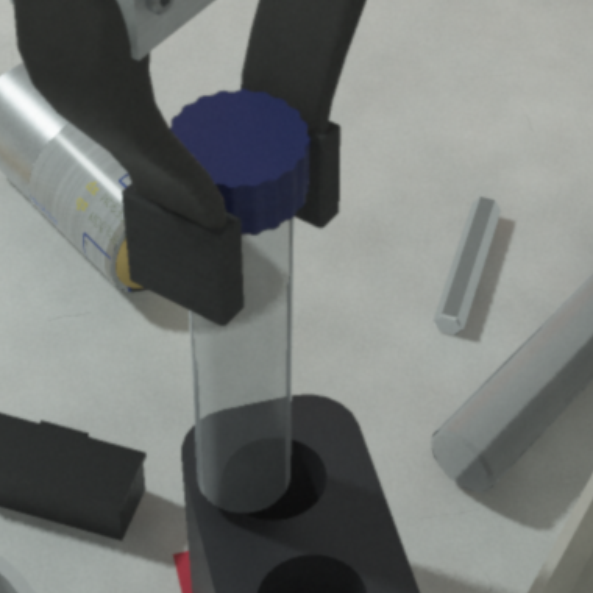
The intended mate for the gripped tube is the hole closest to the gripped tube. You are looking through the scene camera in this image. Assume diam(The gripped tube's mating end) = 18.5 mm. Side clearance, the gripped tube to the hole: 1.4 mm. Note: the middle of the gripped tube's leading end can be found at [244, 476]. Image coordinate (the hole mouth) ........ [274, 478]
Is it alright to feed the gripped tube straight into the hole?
No. Tilt the gripped tube's rear end 3° away from the camera, pivoting on its tip. Shift the gripped tube 6 mm right and 2 mm away from the camera. Then slide it straight in.
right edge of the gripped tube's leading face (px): [285, 474]
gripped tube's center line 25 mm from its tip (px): [242, 399]
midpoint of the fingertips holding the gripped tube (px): [237, 245]
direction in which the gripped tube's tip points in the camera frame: [-0.07, 0.71, 0.70]
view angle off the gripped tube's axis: 35°
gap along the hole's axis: 3 mm
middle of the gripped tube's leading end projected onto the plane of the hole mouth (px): [244, 487]
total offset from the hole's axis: 6 mm
